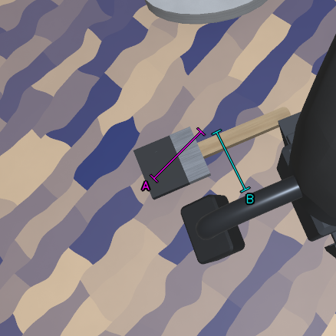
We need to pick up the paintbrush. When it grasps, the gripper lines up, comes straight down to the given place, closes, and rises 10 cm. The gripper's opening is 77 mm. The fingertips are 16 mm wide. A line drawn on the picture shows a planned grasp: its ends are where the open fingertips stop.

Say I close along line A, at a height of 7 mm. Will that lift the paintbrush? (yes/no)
no
